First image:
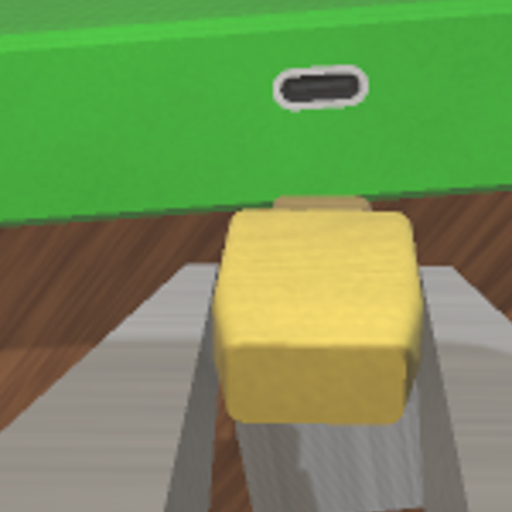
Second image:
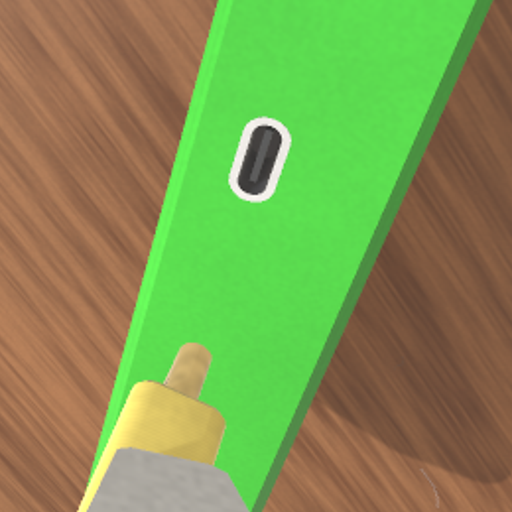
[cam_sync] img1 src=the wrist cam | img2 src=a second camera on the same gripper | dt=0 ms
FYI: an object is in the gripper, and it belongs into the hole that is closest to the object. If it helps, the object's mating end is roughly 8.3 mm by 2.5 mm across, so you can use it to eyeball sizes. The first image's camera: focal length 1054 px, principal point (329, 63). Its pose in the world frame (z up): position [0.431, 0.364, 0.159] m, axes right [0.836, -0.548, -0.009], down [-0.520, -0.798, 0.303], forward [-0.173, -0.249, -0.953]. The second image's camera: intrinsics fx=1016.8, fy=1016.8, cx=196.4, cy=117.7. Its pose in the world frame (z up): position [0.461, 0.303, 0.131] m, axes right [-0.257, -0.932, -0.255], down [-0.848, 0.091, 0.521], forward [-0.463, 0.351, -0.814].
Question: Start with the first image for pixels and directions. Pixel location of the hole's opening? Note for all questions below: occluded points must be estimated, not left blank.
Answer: (320, 87)

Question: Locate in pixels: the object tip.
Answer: (321, 208)

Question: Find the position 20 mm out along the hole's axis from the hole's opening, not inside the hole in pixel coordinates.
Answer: (316, 157)

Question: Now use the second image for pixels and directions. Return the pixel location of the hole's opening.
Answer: (259, 160)

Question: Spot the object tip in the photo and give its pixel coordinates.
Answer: (184, 376)

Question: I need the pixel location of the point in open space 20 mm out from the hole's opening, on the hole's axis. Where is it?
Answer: (210, 292)

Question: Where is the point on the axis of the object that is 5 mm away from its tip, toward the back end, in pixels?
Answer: (165, 426)

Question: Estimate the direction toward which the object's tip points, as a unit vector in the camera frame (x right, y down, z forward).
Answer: [0.26, -0.52, 0.81]

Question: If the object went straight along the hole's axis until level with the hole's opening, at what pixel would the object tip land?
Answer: (264, 157)

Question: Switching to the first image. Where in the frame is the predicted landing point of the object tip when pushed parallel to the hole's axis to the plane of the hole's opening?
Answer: (326, 90)

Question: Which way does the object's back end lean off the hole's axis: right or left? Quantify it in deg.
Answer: 0 degrees

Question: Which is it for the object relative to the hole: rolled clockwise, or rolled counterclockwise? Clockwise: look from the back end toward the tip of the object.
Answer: Clockwise

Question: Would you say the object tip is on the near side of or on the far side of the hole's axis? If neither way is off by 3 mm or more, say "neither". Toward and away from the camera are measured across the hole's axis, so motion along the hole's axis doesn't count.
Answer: neither

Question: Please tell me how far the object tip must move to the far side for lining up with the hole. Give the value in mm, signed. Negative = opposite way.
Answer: -0.3
